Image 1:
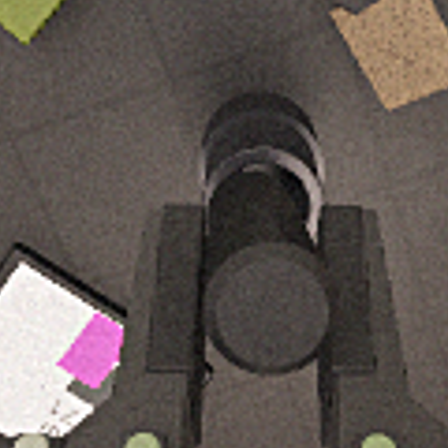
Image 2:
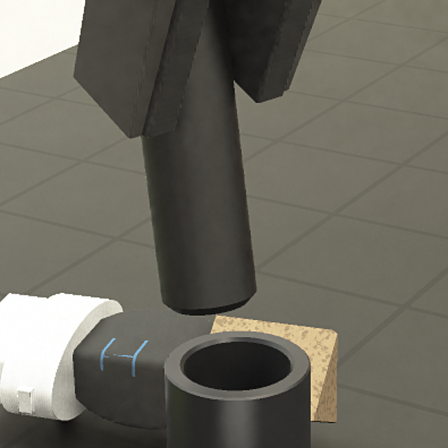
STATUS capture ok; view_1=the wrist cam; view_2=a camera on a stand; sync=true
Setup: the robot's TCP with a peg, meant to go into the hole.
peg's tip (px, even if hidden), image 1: (249, 210)
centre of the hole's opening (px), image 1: (263, 208)
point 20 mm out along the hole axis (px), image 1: (264, 238)
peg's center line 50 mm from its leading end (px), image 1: (260, 257)
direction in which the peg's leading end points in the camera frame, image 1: [-0.05, -0.25, 0.97]
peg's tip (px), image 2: (210, 303)
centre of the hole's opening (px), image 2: (237, 362)
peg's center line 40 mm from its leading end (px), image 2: (187, 111)
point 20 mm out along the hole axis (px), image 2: (235, 275)
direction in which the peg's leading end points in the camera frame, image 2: [0.11, 0.96, 0.27]
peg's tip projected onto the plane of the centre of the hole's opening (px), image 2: (212, 361)
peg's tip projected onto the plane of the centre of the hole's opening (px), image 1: (249, 192)
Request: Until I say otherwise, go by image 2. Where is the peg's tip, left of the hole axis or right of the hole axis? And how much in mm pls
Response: left, 5.2 mm
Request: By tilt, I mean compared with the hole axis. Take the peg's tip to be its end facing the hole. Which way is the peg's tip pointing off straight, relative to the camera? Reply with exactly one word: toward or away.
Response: toward
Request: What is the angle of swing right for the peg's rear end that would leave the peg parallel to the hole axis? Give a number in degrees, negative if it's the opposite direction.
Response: 5
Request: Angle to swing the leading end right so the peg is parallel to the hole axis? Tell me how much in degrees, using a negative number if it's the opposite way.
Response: -5
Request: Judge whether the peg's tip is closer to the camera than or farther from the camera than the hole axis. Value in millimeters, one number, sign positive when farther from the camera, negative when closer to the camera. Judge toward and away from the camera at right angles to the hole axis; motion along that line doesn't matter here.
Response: 1.1
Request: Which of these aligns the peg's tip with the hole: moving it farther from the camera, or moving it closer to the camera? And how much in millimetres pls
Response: closer, 1.1 mm
